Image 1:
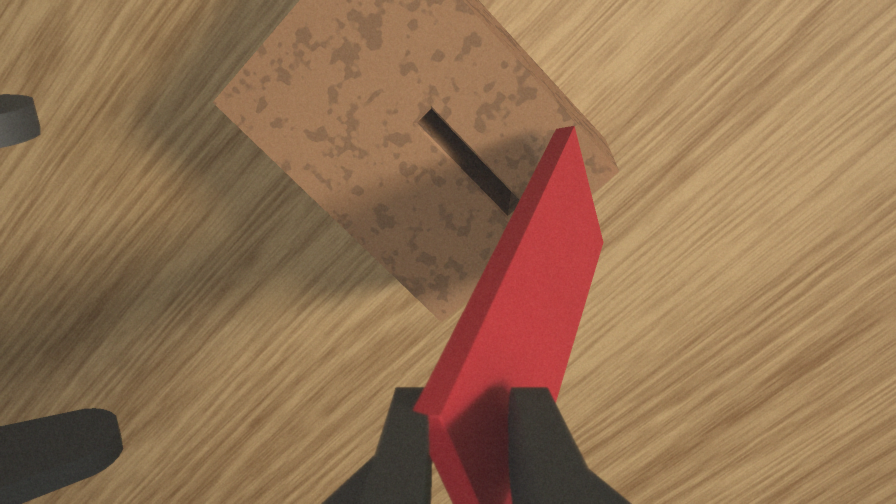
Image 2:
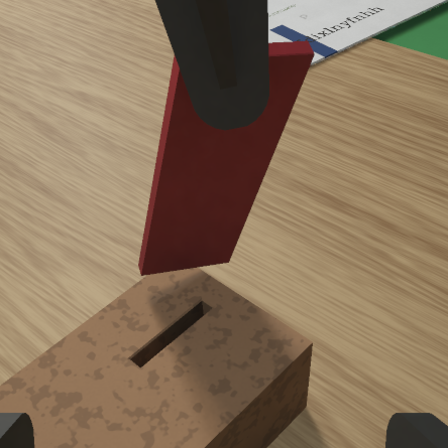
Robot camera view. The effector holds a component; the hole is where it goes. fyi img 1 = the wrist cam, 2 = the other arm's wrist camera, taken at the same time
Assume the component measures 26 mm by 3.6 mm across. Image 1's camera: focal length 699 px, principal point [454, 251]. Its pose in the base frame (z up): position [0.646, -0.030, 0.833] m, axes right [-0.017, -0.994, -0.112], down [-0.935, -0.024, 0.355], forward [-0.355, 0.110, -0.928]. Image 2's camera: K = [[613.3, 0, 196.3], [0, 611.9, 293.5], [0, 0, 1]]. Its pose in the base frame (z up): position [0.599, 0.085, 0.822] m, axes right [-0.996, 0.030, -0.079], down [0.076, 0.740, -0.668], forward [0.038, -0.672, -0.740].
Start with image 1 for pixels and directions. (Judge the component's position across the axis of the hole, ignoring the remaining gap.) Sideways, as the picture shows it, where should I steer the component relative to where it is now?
Further left
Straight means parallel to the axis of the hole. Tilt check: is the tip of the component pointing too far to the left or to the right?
right
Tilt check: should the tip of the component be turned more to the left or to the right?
left
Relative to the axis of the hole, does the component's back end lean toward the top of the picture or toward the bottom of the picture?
down
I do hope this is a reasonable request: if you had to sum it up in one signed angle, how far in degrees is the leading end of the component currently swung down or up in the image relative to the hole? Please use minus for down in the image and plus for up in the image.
+14.1°
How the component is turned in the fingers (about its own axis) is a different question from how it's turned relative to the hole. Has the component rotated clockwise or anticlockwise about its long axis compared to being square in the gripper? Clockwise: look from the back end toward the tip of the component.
anticlockwise
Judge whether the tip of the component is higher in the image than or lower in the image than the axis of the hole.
lower
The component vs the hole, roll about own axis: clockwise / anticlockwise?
clockwise
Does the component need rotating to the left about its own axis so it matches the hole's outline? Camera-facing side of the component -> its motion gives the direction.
yes
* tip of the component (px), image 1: [580, 187]
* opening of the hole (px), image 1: [470, 163]
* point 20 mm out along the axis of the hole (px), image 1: [459, 191]
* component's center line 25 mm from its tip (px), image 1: [553, 258]
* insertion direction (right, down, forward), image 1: [0.11, -0.35, 0.93]
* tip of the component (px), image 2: [184, 264]
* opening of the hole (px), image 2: [172, 331]
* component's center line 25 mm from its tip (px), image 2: [199, 211]
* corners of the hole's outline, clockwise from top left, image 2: [129, 358], [201, 299], [212, 306], [140, 367]
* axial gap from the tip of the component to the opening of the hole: 2.8 mm
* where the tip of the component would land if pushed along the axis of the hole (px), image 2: [185, 271]
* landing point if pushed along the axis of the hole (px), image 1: [580, 183]
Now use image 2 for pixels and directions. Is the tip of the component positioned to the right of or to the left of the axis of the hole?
right
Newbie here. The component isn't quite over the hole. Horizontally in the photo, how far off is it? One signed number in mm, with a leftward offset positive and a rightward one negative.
-5.9 mm
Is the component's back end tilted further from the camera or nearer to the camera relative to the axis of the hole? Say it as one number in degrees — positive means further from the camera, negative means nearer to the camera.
-14.7
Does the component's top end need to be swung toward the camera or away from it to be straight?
The top end needs to be swung away from the camera.
